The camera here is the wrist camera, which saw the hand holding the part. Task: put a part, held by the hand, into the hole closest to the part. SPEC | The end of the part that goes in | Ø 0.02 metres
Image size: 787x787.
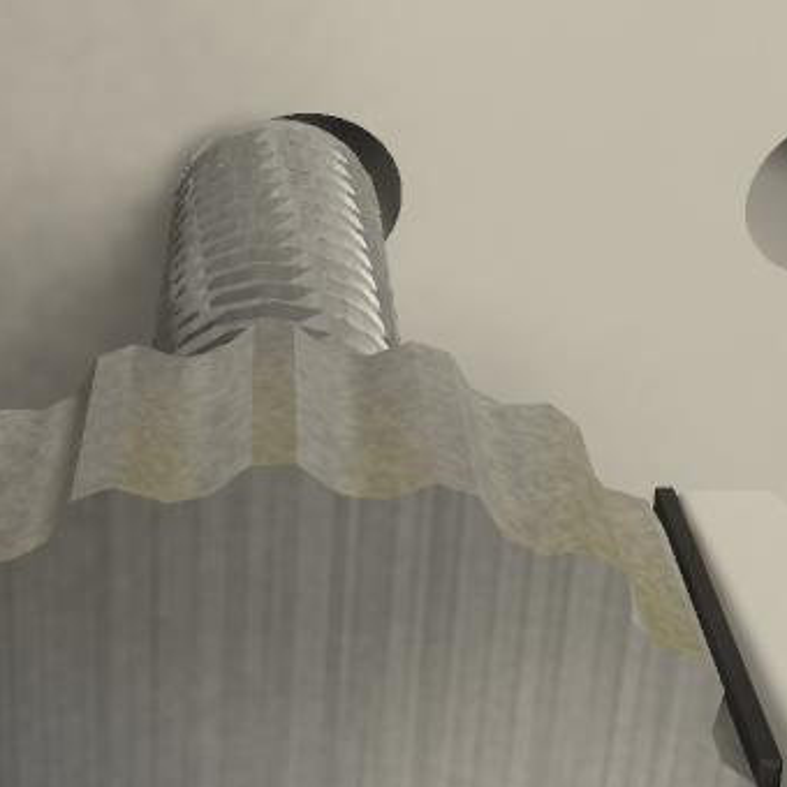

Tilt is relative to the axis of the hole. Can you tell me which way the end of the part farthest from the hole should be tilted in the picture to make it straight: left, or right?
Right
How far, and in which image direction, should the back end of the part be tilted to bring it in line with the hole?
3° to the right
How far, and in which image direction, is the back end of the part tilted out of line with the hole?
3° to the left
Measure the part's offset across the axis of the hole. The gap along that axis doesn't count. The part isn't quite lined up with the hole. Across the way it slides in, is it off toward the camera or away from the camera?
toward
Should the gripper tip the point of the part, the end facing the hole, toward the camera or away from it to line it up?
Toward the camera
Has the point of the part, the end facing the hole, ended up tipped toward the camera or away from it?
Away from it
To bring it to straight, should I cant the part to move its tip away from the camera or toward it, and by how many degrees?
Tip toward the camera, 9°
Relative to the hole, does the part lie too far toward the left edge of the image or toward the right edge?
It lies too far toward the left edge.
